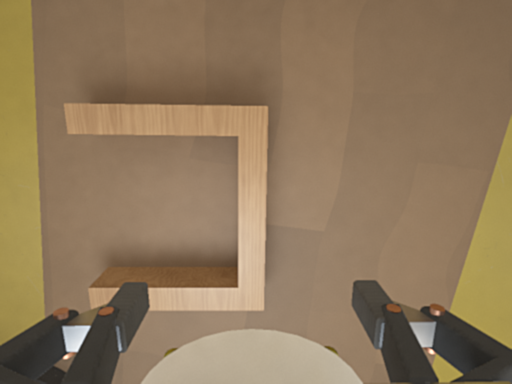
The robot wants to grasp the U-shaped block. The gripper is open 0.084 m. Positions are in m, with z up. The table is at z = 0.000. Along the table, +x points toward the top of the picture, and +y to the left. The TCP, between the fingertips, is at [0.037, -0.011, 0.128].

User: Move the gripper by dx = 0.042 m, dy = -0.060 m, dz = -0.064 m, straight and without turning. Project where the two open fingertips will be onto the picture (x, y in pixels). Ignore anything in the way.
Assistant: [282, 168] and [423, 168]

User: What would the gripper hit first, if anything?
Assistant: Nothing
